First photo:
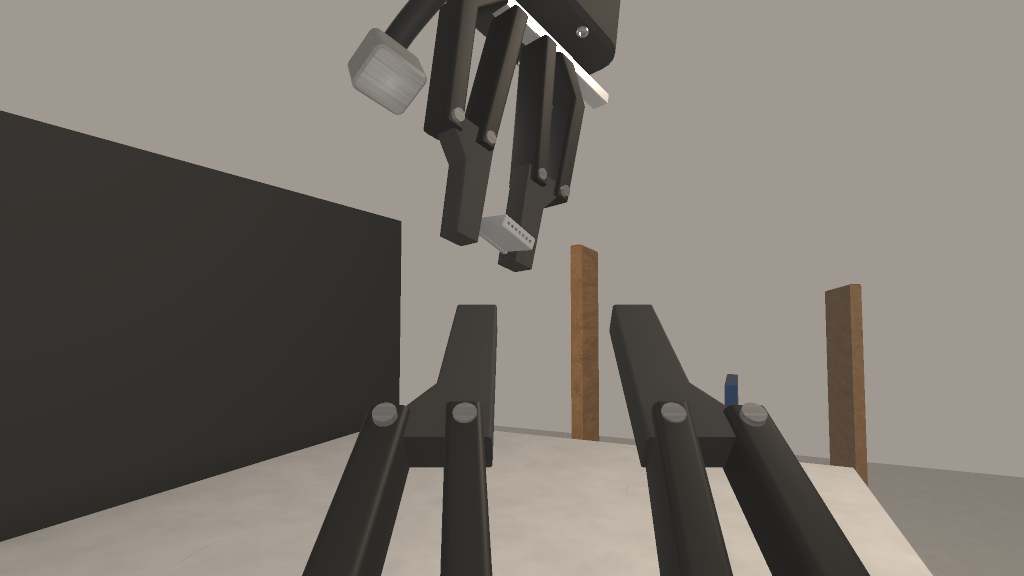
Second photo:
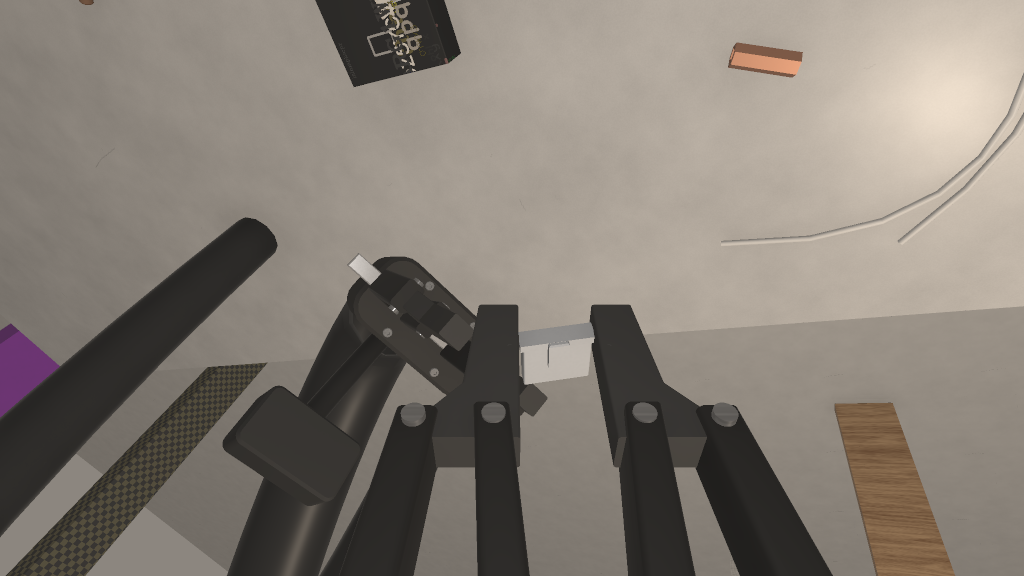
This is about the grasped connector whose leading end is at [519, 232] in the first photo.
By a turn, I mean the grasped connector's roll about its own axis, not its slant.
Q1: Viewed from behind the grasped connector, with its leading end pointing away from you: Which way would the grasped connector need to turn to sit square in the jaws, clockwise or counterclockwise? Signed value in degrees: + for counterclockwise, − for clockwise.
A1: -9
